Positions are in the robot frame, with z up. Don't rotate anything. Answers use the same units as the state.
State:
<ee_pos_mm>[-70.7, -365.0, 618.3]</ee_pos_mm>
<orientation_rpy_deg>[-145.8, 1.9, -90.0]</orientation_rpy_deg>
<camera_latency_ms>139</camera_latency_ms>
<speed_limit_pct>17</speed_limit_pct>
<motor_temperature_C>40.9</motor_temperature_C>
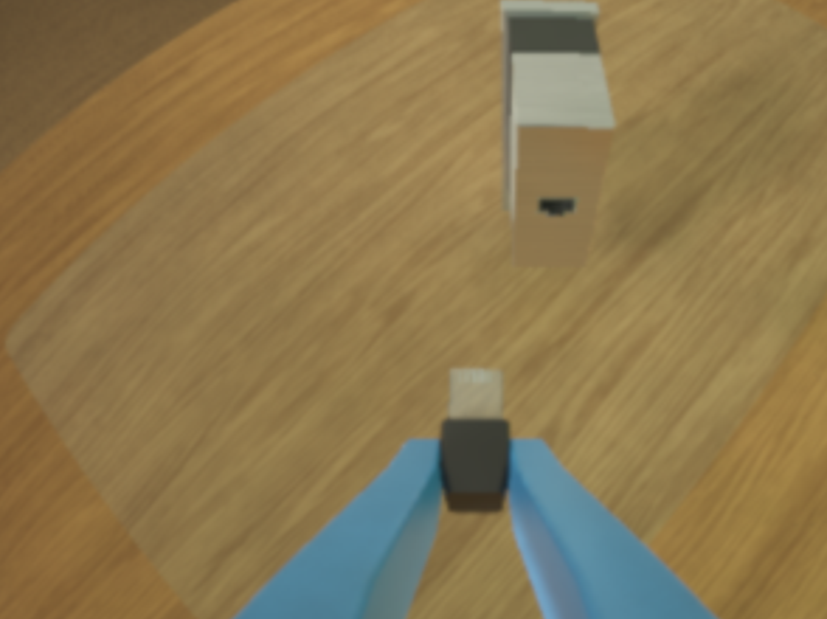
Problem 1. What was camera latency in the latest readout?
139 ms

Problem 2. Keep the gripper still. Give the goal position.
[-70.7, -365.0, 618.3]
